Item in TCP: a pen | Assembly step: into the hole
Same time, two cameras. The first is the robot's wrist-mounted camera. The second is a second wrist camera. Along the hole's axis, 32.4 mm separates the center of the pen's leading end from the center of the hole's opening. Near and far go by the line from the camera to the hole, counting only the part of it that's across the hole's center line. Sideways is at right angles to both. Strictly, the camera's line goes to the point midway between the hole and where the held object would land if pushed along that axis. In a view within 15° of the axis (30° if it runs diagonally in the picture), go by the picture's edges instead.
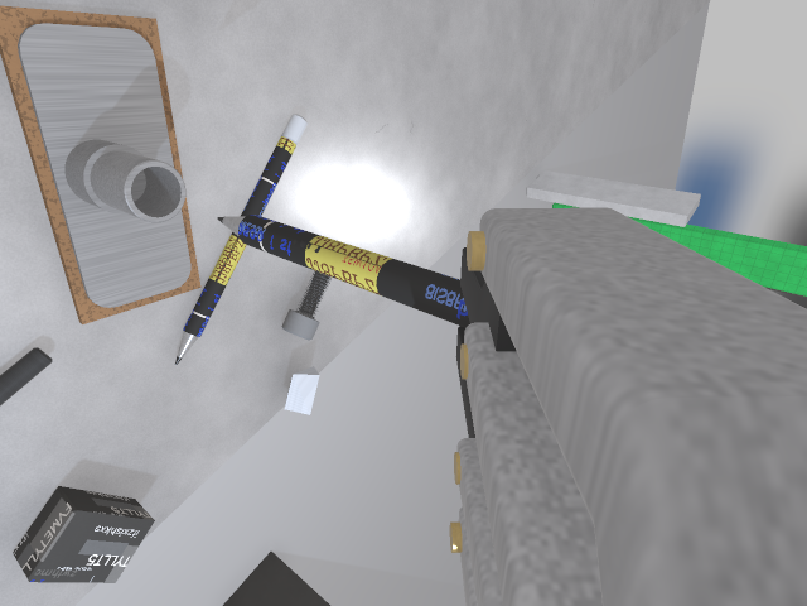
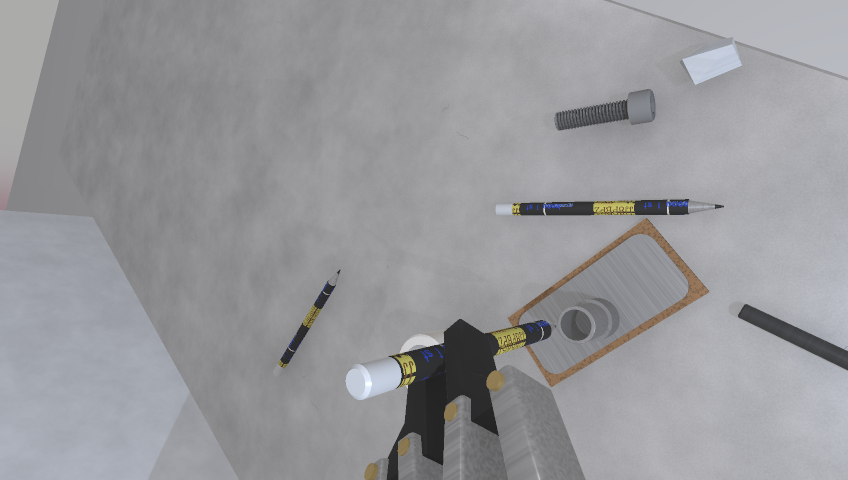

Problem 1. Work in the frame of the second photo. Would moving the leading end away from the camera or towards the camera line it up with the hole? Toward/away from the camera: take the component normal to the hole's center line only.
away
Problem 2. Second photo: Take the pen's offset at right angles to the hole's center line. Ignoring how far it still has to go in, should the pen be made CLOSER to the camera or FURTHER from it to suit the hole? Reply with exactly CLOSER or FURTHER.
FURTHER
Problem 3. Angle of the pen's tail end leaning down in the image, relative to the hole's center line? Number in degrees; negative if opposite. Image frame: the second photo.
0
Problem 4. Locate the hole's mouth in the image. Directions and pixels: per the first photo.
(157, 192)
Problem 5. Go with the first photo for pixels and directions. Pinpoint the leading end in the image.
(218, 218)
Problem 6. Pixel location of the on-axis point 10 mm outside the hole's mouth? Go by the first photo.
(172, 197)
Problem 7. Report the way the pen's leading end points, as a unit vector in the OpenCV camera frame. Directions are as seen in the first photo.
[-0.77, -0.30, 0.57]
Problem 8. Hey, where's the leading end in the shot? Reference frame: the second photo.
(555, 326)
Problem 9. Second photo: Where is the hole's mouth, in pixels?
(575, 325)
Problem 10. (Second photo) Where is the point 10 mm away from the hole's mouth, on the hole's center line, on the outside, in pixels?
(569, 327)
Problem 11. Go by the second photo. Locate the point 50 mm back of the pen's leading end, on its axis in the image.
(508, 339)
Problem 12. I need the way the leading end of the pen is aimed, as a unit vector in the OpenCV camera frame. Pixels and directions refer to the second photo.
[0.59, 0.06, 0.81]
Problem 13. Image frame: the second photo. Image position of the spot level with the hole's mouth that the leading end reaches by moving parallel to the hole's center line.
(577, 319)
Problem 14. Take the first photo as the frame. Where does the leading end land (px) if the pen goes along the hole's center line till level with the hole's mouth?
(163, 199)
